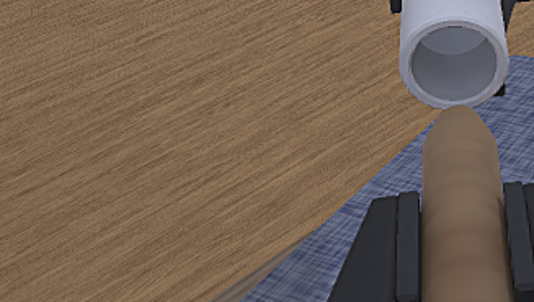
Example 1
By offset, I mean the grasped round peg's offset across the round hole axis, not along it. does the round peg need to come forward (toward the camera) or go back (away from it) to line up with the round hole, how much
forward, 6.7 mm

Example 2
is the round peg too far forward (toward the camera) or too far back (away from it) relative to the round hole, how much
too far back, 6.7 mm

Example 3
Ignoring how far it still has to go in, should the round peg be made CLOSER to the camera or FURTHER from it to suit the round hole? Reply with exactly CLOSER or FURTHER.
CLOSER
